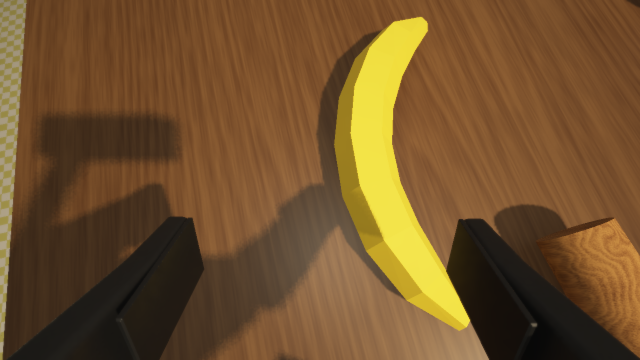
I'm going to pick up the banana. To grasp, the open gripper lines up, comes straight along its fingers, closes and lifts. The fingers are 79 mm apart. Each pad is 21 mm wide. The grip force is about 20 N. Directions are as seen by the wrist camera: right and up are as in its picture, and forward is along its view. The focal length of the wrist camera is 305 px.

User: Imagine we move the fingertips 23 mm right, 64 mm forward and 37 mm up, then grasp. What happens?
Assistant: It's held firmly, and lifts cleanly.

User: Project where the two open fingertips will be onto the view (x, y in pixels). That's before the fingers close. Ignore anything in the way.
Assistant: [290, 147] and [442, 148]
